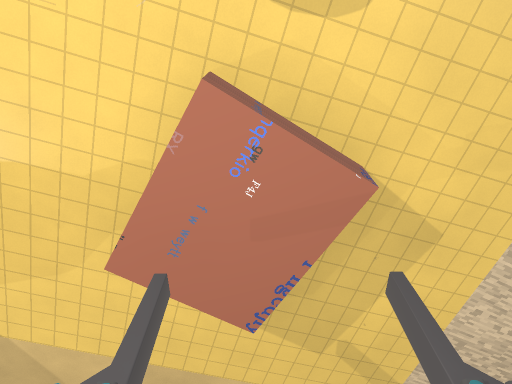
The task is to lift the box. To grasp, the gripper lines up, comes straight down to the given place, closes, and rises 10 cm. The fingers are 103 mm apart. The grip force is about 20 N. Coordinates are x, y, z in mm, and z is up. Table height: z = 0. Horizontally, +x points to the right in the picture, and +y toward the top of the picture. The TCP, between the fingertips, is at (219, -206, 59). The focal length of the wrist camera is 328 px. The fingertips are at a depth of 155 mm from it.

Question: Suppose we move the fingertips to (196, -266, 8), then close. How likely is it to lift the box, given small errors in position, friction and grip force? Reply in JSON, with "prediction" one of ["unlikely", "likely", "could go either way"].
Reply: {"prediction": "unlikely"}

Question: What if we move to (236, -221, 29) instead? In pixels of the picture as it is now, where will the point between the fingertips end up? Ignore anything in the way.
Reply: (302, 266)

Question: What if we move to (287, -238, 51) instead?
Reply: (400, 319)

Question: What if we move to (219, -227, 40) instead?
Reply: (274, 289)

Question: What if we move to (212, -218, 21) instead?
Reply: (261, 254)

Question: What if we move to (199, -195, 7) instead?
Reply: (239, 209)

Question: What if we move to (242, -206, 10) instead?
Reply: (310, 227)

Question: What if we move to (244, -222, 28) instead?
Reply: (317, 268)
